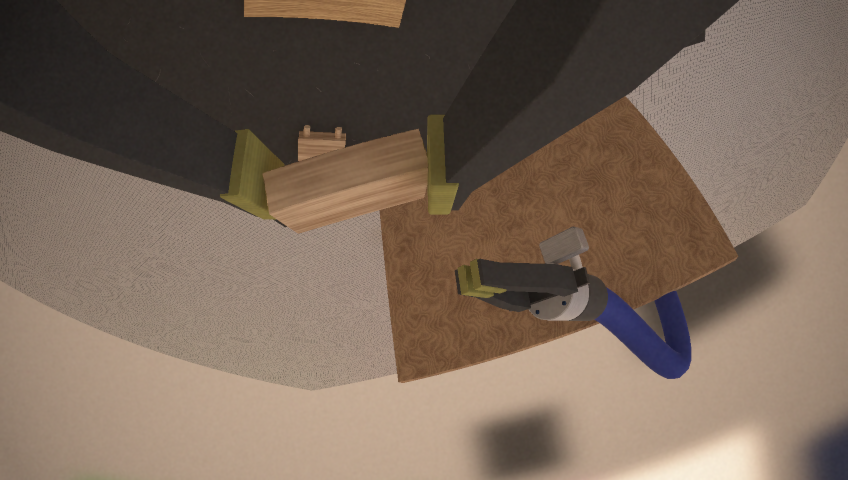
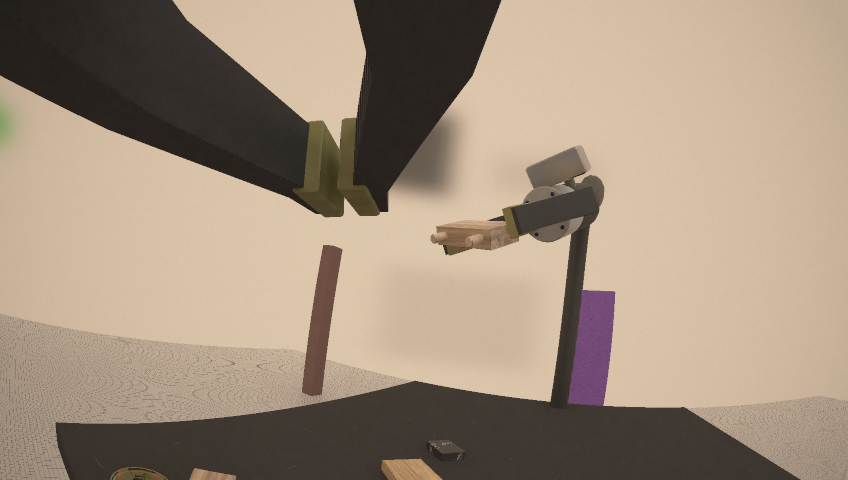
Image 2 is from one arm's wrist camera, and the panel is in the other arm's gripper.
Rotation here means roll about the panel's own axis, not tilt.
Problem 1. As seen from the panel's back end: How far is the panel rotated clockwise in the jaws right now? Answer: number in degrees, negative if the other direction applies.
-16
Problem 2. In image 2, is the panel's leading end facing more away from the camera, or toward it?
Toward
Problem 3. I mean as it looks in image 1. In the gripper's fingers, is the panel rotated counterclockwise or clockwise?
Counterclockwise
